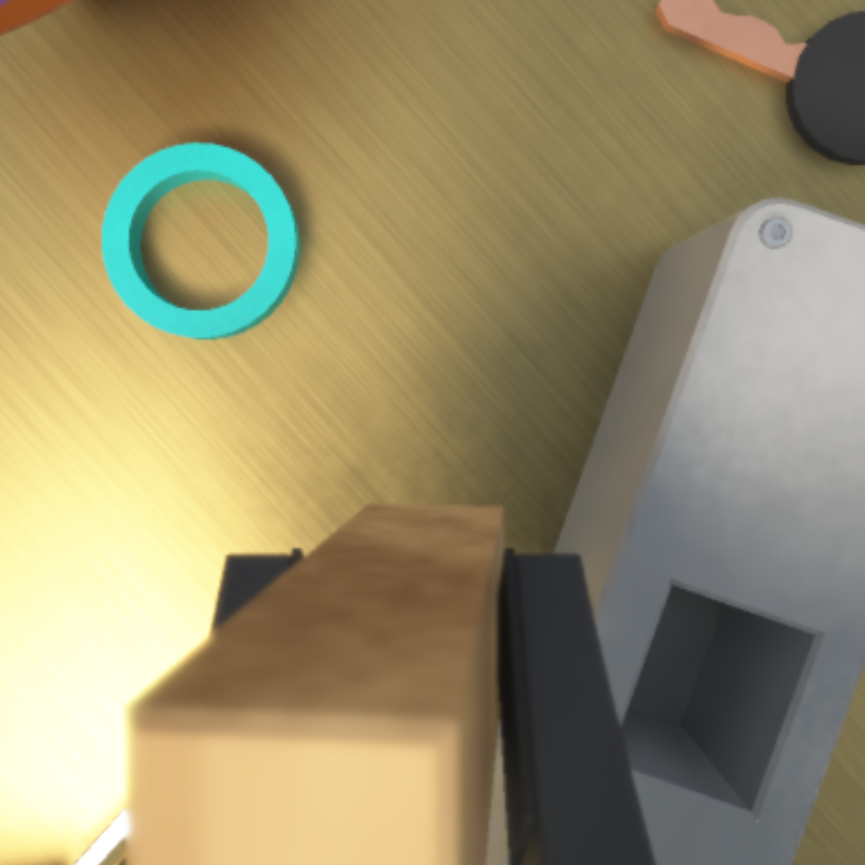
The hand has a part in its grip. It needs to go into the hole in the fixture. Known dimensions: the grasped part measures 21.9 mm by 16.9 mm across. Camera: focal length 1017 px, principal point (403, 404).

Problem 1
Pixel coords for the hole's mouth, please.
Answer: (713, 700)

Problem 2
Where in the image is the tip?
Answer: (436, 590)

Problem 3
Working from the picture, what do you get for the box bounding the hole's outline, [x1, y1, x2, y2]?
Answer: [609, 585, 817, 814]

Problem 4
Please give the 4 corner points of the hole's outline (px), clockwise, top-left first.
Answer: (673, 585), (817, 636), (753, 814), (609, 763)

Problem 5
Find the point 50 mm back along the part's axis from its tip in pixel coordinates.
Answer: (374, 731)

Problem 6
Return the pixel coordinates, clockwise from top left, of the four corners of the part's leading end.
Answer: (377, 510), (495, 512), (495, 671), (377, 666)

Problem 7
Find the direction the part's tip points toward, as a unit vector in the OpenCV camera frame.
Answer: [0.13, -0.04, 0.99]

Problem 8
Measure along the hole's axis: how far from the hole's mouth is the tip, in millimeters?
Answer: 11.5 mm

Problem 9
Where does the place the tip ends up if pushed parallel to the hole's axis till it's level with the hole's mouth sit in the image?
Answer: (433, 573)

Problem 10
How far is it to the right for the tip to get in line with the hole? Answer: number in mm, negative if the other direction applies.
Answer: +38.5

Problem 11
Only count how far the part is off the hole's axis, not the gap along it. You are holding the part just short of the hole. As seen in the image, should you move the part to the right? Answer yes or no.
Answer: Yes

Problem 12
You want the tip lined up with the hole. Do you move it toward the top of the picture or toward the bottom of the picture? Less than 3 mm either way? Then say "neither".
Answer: Down

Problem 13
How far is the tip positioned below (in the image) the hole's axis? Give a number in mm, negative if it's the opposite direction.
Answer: -17.4

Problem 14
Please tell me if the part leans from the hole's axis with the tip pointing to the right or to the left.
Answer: Right

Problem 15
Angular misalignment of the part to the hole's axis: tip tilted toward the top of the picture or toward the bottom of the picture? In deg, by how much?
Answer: Up, 1°

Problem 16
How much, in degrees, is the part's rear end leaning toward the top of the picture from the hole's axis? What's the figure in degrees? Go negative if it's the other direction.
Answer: -1

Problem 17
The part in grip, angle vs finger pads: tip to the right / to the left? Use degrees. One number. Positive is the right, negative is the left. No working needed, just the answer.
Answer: +7

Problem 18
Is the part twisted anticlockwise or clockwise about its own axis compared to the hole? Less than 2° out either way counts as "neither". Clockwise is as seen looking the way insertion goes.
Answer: Anticlockwise

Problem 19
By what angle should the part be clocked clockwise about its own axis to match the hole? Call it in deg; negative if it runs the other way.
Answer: +19
